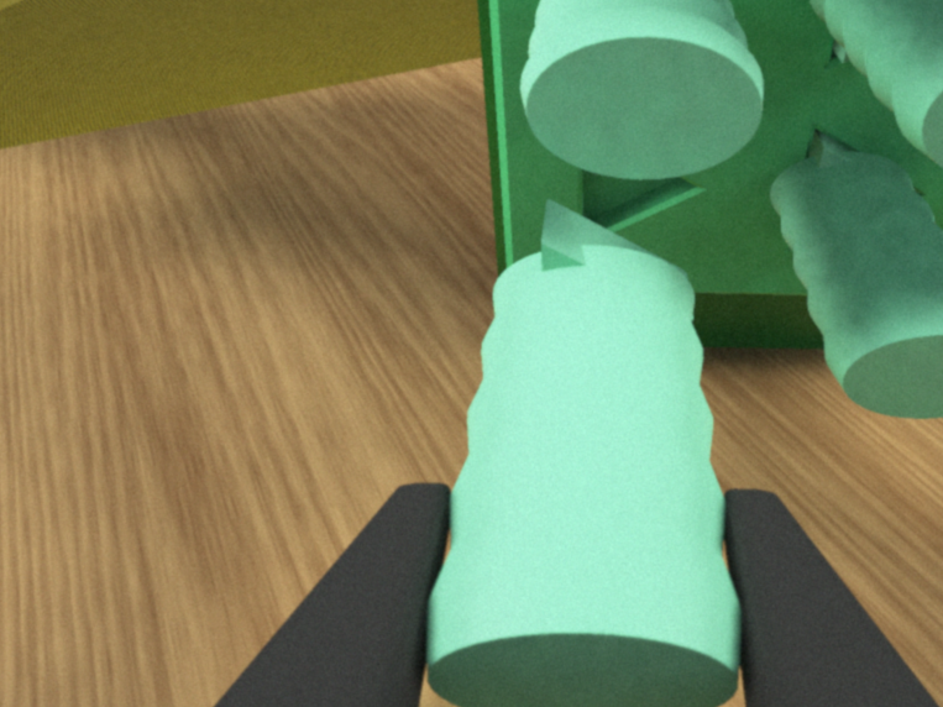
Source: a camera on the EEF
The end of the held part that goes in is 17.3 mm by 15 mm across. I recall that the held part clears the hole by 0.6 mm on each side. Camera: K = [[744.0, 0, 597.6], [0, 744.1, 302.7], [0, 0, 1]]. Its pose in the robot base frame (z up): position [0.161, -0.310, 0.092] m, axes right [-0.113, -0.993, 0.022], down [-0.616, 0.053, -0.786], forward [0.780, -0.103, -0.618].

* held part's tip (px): (594, 266)
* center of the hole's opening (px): (620, 187)
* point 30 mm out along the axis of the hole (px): (625, 317)
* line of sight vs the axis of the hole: 29.3 degrees
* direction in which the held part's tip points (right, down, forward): [0.01, -0.61, 0.79]
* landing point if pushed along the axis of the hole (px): (596, 144)

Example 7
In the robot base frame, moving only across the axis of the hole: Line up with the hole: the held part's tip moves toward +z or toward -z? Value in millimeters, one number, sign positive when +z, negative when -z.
-6.7

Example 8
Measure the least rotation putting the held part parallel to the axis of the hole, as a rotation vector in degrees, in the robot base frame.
[0, -1, 0]

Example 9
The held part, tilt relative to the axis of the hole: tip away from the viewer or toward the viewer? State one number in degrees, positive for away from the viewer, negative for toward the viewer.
0.7

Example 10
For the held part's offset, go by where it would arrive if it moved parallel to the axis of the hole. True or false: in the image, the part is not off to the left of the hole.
False

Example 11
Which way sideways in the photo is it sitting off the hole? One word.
left

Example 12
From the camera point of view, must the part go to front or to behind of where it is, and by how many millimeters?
To behind, 6.9 mm

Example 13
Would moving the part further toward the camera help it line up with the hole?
No

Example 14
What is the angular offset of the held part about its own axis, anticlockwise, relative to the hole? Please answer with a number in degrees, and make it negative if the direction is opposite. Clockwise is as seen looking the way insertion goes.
0.0

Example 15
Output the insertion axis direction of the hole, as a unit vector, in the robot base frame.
[0.99, -0.12, 0.00]

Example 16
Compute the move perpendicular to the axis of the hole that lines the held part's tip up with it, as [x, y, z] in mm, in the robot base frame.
[-0.4, -3.6, -6.7]

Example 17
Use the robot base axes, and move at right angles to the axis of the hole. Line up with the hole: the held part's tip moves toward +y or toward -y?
-y
